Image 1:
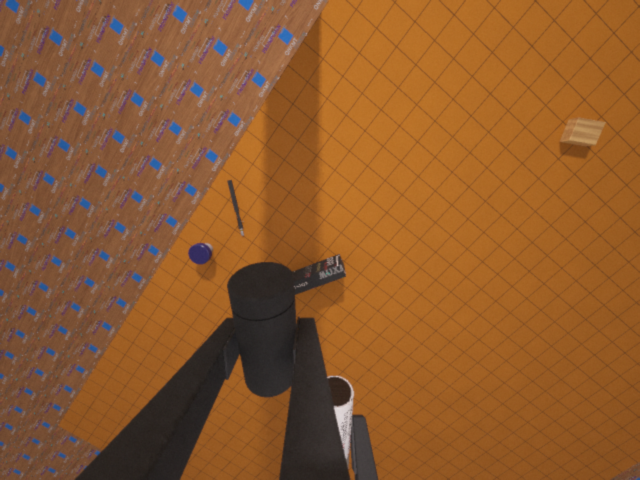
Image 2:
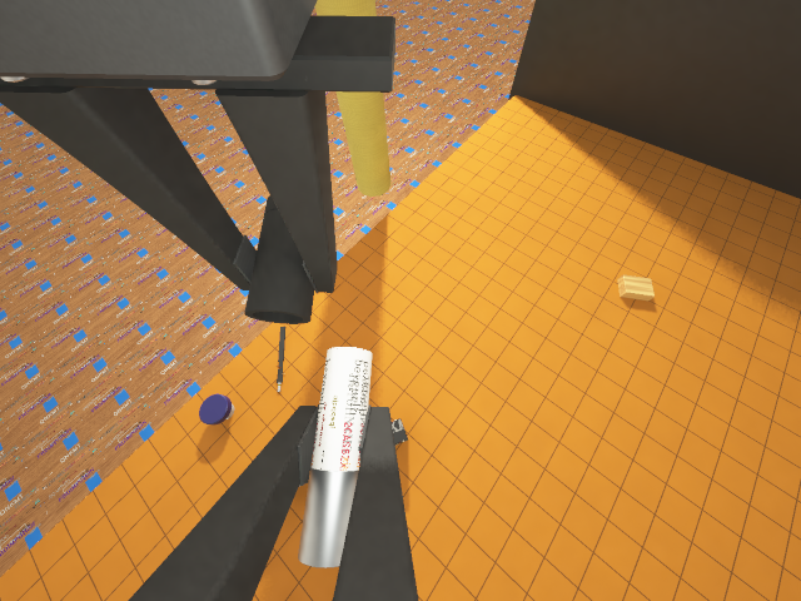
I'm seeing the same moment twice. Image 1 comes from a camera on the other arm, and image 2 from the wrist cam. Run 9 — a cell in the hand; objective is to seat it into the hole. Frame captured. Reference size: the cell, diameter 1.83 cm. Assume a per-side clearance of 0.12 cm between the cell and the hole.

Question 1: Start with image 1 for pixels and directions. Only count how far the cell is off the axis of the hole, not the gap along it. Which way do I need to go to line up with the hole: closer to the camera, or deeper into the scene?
Deeper into the scene.
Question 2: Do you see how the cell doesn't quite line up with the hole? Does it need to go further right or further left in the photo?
It needs to go further left.
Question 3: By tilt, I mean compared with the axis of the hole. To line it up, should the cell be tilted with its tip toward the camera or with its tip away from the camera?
Tilt it 7° with its tip toward the camera.
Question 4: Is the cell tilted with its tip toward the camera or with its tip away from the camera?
It's tilted 7° with its tip away from the camera.
